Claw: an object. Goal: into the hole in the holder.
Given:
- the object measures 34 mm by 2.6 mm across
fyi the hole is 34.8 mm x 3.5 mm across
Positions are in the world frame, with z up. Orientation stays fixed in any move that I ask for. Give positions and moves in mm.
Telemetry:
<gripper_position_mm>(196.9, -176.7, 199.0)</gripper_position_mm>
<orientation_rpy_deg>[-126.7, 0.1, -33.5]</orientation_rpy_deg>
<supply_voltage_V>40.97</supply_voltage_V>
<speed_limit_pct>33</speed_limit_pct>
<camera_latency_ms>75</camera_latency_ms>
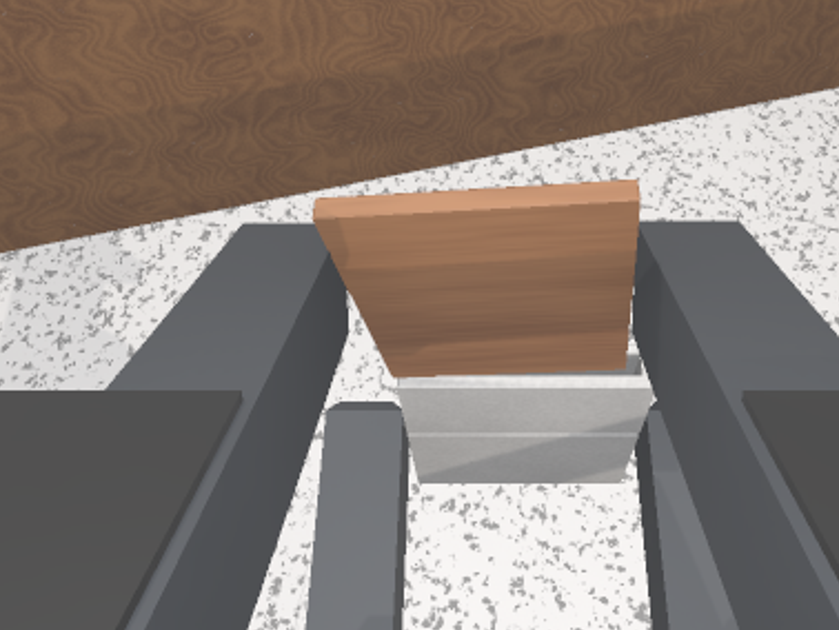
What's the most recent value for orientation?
[-126.7, 0.1, -33.5]
